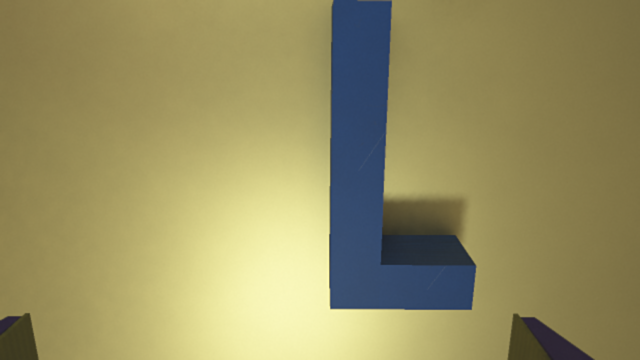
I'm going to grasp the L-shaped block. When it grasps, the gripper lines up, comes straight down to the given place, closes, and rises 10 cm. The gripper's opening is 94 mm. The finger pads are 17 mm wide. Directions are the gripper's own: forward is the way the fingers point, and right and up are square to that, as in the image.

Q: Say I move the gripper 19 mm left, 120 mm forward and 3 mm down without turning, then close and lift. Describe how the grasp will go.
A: A finger hits the L-shaped block on the way in.
